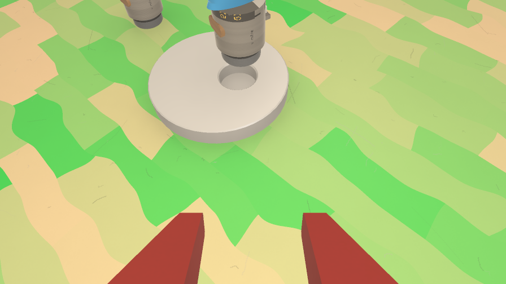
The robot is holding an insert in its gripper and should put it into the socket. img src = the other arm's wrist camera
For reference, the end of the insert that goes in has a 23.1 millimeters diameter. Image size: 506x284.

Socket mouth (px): (237, 75)
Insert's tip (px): (241, 53)
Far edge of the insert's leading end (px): (240, 41)
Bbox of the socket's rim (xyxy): [218, 62, 256, 88]
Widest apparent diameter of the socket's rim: 38 px
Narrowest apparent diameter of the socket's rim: 27 px
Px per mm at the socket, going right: 1.6
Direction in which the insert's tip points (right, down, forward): [0.02, 0.55, 0.83]
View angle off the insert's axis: 49°
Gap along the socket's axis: 19 mm
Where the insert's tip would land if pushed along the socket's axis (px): (242, 77)

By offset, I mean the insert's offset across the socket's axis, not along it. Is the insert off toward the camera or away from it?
toward
